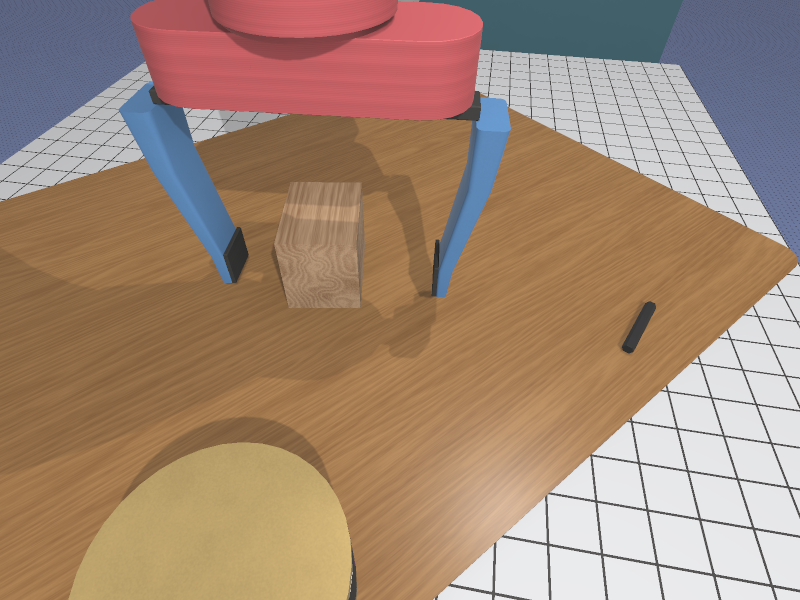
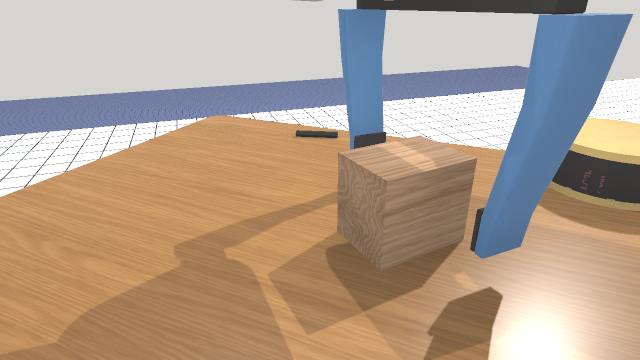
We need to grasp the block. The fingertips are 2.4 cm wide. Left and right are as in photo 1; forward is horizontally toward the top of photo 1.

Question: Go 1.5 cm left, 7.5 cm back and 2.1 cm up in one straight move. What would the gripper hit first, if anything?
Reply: Nothing
